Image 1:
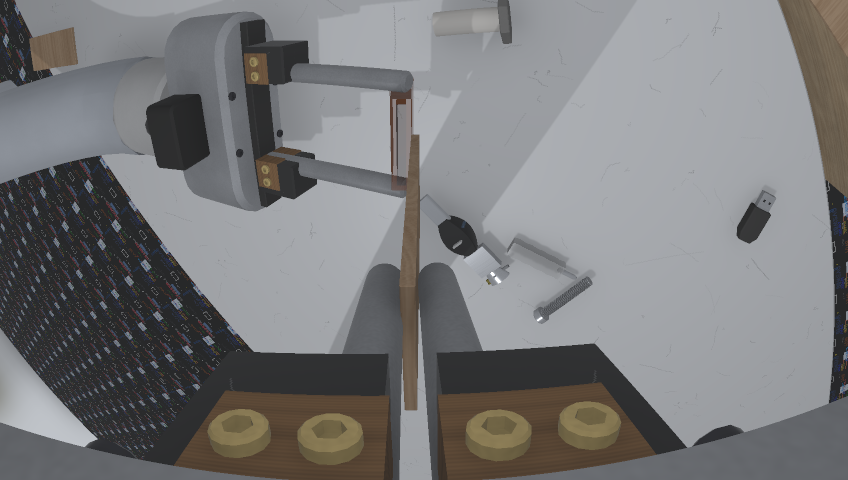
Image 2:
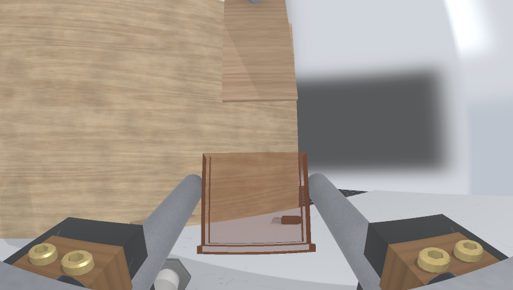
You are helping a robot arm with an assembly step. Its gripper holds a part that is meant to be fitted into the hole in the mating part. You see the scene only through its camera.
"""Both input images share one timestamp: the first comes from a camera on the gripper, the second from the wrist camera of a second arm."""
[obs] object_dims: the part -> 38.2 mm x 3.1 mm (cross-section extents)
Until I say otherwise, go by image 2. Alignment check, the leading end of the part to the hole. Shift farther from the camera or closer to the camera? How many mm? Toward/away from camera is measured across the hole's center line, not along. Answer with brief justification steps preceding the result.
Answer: Image 2: tip at (260, 100), hole at (254, 155)
Image 1: tip at (415, 180), hole at (401, 146)
Let g be the gap along the axis, d the offset away from image 2's camera, and s the offset to the right in image 2
s ≈ 3.2 mm
In image 2 it looks 27.5 mm out along the axis: 0.96 g - 0.27 d = 27.5
In image 1 it looks 6.1 mm across the axis (right is positive): 1.0 d = 6.1
Solving: g = 30.4 mm, d = 6.1 mm
Answer: Closer, 6.1 mm

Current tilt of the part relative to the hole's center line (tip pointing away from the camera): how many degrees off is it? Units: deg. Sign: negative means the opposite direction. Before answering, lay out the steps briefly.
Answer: Tip at (260, 100)
50 mm back along its center line: (256, 25)
If it were straight, that would be at (257, 27)
The difference has a component of 2.0 px closer to the camera
At about 1.12 px/mm, that's 2.0 / 1.12 = 1.8 mm
Its tail end leans asin(1.8 / 50) = 2° that way, so its tip points farther from the camera
Answer: +2
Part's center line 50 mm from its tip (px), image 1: (413, 245)
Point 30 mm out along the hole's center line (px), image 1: (400, 172)
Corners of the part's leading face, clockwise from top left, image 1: (411, 134), (419, 134), (419, 222), (412, 222)
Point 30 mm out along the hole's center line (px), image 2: (253, 95)
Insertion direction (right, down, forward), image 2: [0.02, 0.95, -0.30]
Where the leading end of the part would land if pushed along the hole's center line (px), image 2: (261, 158)
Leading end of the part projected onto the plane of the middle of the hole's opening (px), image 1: (414, 153)

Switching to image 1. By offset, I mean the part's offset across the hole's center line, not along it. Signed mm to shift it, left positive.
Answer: 6.0 mm

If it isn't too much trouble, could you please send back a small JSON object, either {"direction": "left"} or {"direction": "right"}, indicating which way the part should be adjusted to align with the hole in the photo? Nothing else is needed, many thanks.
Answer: {"direction": "left"}
